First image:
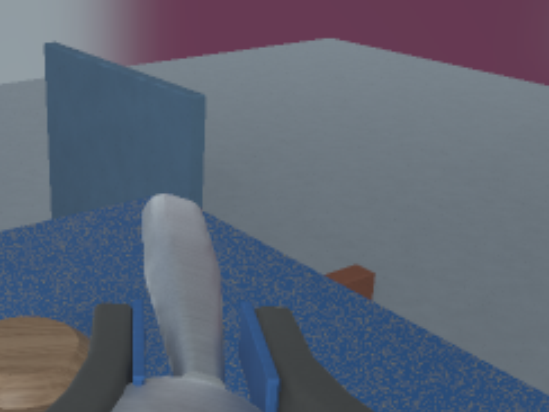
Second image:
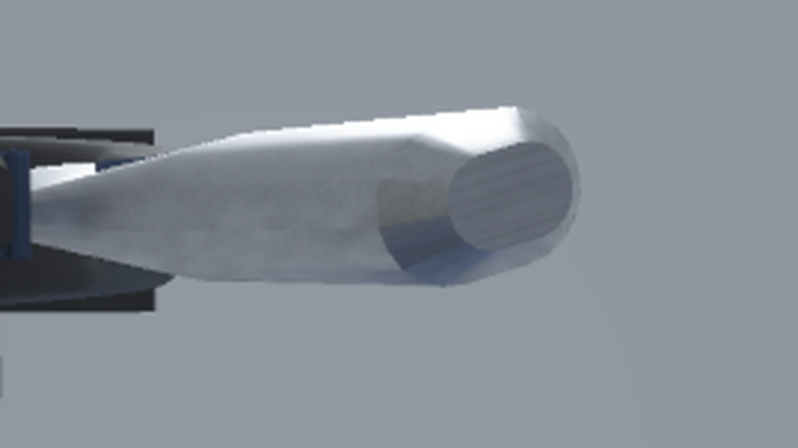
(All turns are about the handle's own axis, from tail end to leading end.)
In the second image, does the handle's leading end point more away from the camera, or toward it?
Toward
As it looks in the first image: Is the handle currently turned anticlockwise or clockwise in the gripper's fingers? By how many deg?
Clockwise, 15°
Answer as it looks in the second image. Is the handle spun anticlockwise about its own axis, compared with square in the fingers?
Yes
